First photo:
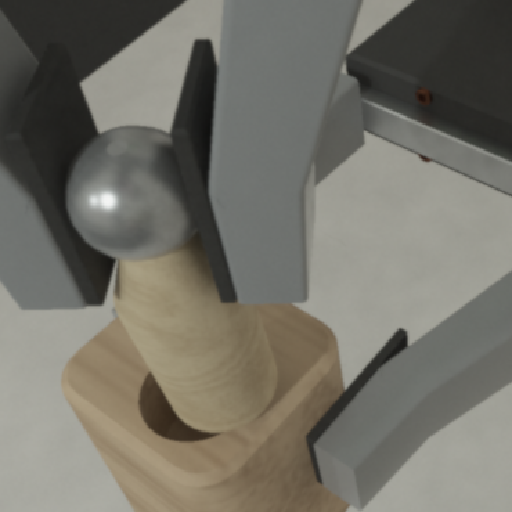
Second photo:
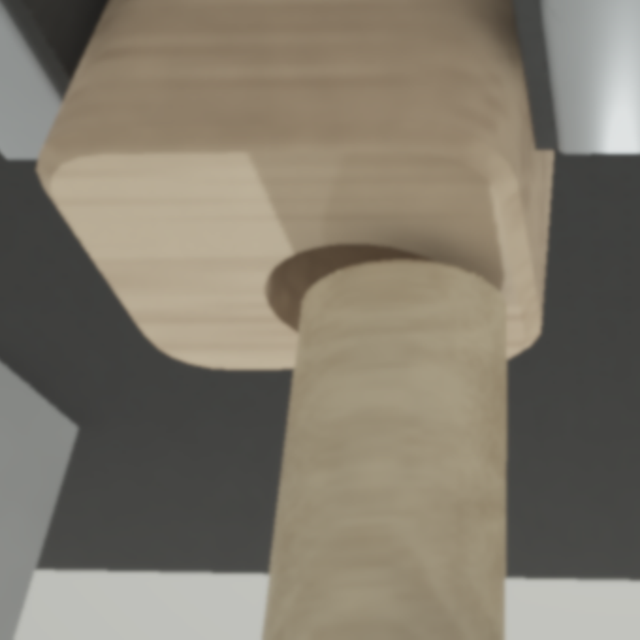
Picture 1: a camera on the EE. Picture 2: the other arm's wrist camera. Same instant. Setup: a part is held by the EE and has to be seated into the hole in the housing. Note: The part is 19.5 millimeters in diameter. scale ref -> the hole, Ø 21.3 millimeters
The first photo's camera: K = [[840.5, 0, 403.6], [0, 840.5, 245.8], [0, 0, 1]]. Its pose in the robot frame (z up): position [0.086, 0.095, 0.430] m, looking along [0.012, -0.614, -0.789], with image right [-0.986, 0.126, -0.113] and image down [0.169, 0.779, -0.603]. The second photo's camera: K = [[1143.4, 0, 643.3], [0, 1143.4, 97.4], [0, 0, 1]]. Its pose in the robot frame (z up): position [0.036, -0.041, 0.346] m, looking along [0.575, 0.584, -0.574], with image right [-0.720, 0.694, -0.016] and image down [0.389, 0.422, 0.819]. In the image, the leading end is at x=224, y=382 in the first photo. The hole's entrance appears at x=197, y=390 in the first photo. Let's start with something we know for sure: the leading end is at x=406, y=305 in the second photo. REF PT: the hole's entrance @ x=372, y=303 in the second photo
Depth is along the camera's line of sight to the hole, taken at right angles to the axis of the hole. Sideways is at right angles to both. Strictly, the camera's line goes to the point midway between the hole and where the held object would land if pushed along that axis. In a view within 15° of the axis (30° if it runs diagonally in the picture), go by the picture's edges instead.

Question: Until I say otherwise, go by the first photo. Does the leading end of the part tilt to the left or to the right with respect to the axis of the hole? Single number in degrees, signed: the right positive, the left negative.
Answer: 3
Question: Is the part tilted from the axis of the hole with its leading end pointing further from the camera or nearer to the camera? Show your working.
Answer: If it were straight, the part would be seen about 36° from end-on
It's seen about 30° from end-on
Its rear end leans 36 - 30 = 6° nearer to the camera, so its leading end points further from the camera
So: Further
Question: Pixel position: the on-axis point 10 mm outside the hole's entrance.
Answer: x=185, y=358
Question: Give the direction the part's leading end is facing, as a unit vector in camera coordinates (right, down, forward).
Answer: [0.03, 0.58, 0.81]
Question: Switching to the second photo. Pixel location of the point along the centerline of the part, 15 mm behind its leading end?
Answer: x=396, y=458
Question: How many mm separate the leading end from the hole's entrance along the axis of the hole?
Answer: 2.2 mm
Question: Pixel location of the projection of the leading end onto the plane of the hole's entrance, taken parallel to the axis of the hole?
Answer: x=409, y=286
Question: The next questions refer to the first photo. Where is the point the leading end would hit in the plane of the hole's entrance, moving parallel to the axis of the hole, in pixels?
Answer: x=226, y=389
